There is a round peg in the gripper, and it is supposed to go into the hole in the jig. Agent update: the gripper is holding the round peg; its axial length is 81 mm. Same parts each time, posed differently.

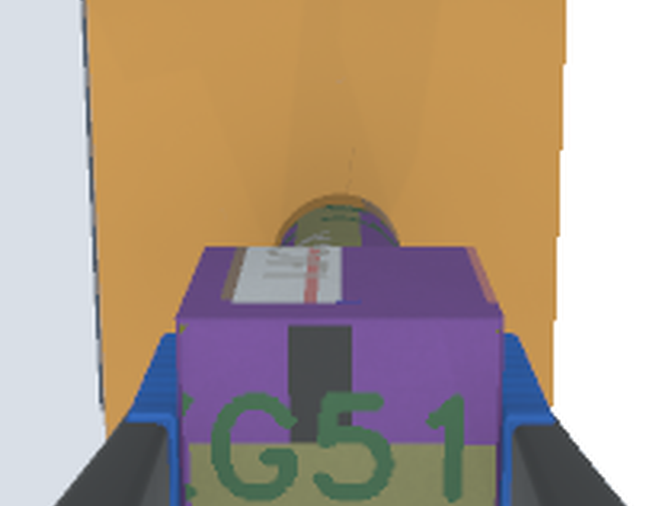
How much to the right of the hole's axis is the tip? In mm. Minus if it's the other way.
-0.2
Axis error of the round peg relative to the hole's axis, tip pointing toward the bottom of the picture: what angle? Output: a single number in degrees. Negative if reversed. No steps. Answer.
0

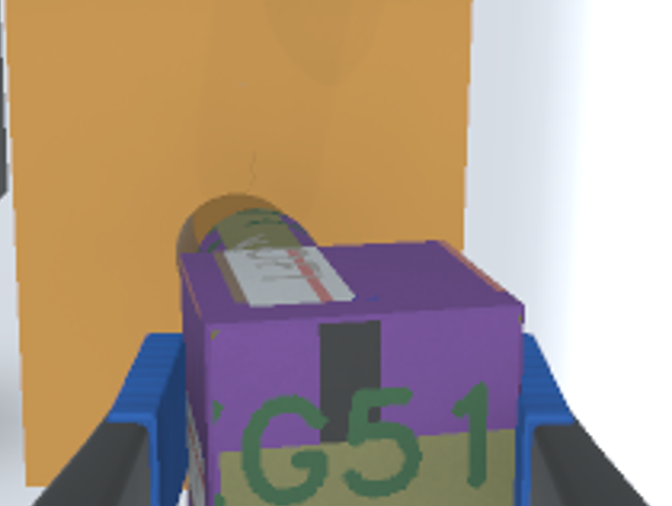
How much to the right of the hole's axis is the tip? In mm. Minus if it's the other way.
3.2
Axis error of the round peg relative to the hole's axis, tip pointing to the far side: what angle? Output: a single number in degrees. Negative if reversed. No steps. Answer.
4

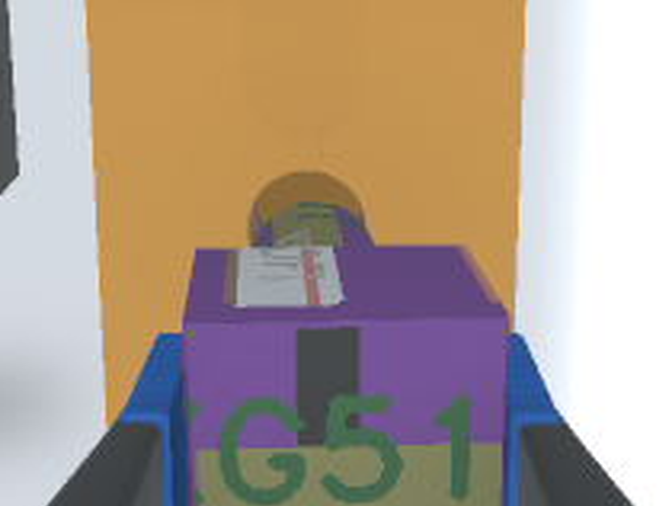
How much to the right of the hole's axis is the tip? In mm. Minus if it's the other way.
1.7
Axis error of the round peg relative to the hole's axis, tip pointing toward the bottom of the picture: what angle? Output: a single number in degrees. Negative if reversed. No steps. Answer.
0

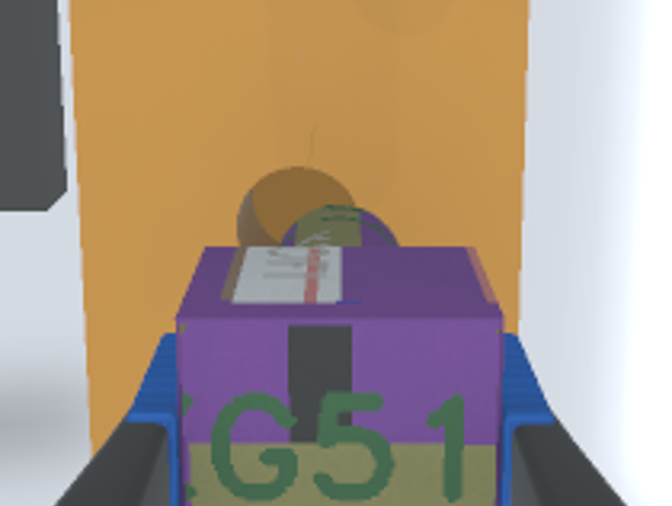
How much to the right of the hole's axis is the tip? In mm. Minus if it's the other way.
7.8
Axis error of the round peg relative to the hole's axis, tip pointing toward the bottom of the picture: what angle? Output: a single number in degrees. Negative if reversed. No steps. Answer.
0

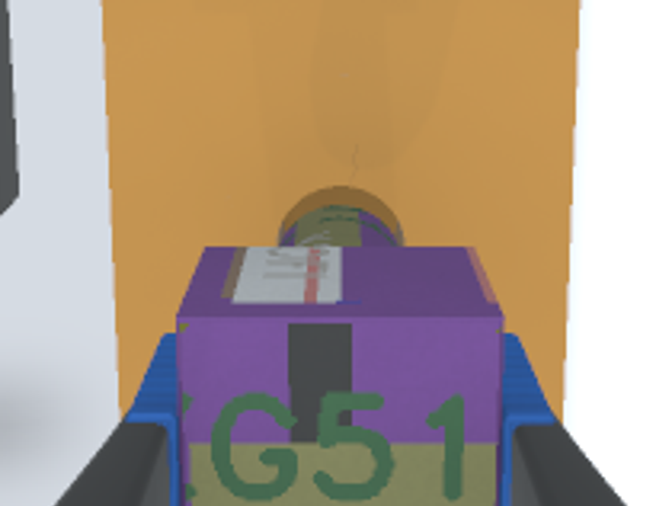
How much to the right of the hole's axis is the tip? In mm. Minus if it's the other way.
-0.3
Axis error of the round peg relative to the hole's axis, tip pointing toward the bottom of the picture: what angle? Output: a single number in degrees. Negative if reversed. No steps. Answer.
0

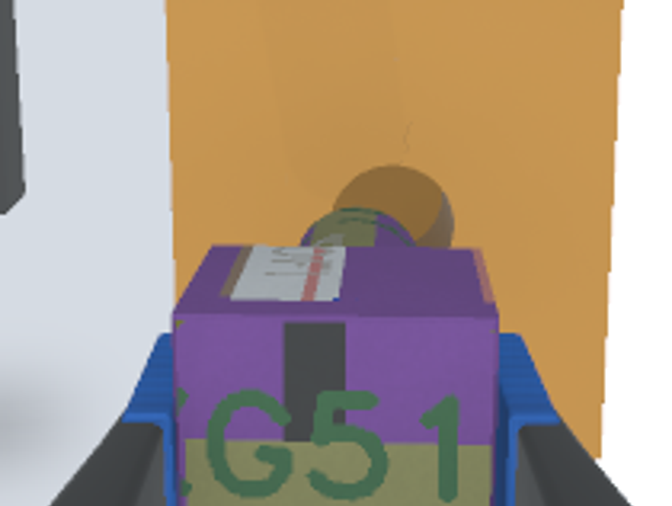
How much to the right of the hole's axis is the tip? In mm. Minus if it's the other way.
-6.3
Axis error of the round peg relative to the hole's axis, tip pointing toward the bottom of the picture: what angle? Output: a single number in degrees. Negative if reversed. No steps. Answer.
0

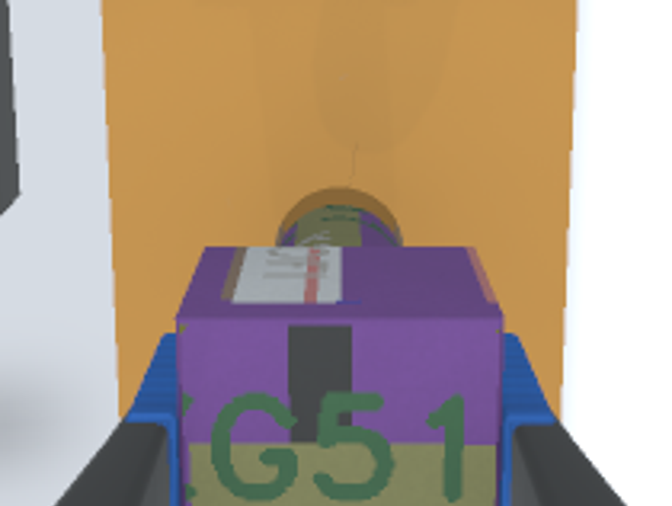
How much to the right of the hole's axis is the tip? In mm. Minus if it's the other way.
0.0
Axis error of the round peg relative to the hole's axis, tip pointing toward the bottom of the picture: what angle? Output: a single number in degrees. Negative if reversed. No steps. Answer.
0

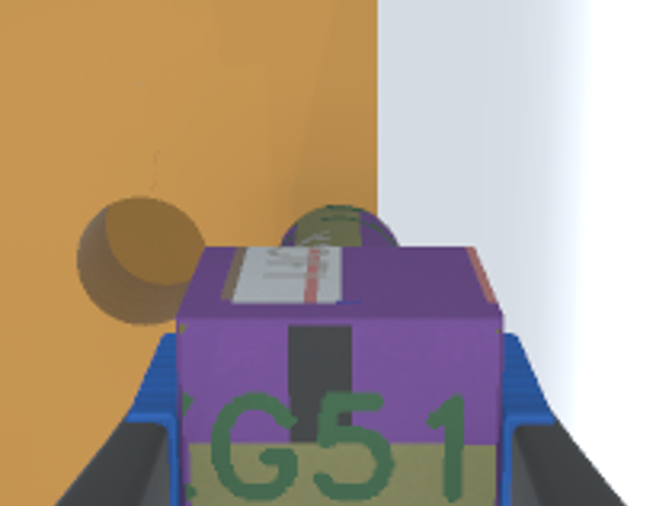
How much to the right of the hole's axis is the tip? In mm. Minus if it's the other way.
32.7
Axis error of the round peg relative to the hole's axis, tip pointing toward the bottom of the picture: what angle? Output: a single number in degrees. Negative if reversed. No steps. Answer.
-1
